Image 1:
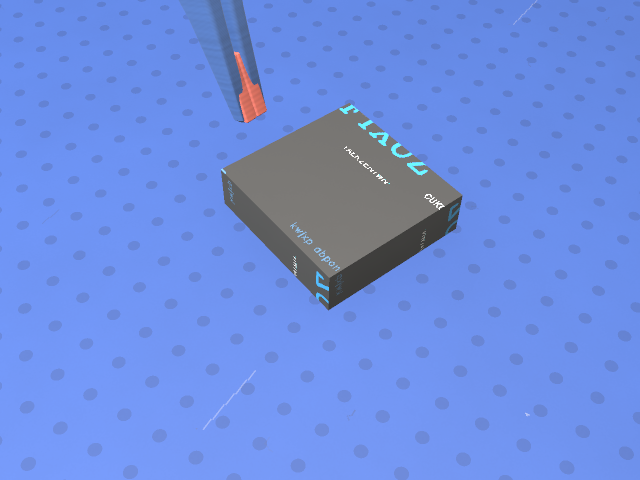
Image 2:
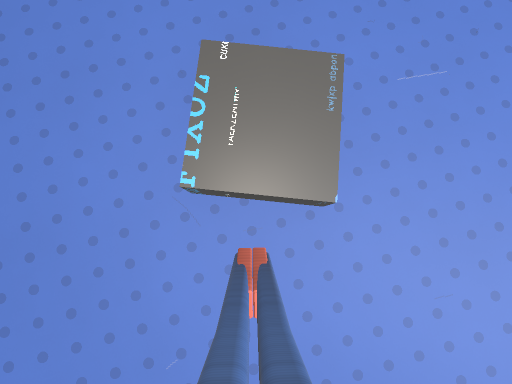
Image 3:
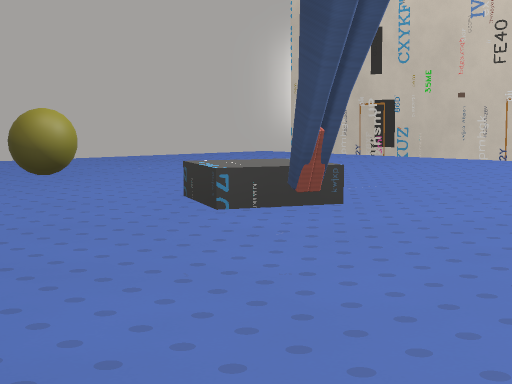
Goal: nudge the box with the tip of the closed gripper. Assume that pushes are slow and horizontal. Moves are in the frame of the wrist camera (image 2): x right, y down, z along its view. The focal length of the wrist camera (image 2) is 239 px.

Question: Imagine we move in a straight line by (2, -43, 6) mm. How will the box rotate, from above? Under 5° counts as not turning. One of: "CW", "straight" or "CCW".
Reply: straight
